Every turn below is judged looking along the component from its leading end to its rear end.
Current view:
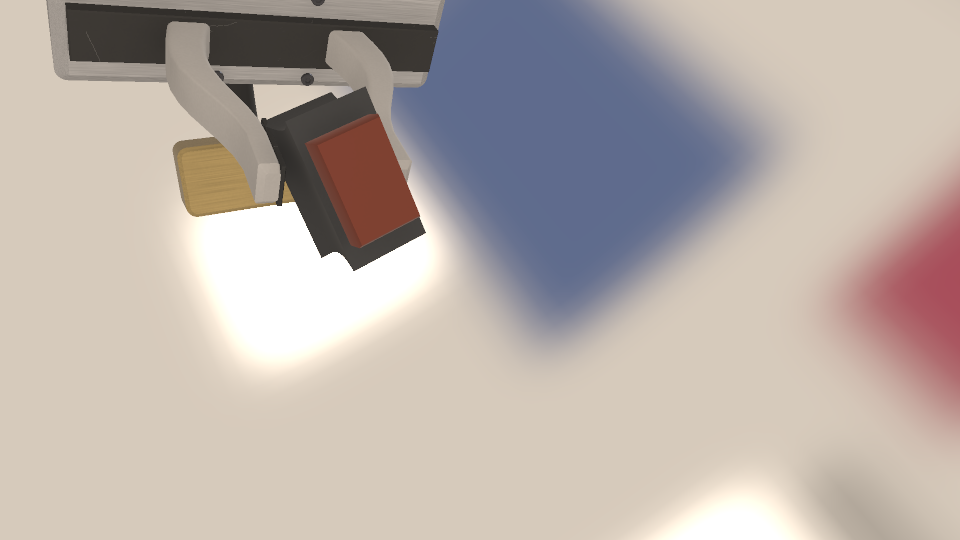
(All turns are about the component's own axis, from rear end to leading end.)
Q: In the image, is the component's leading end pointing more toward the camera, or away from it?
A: Toward
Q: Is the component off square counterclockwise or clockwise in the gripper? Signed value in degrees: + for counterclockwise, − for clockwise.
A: 22.6
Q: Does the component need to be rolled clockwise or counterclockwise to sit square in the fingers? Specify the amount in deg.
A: Clockwise, 22.6 deg
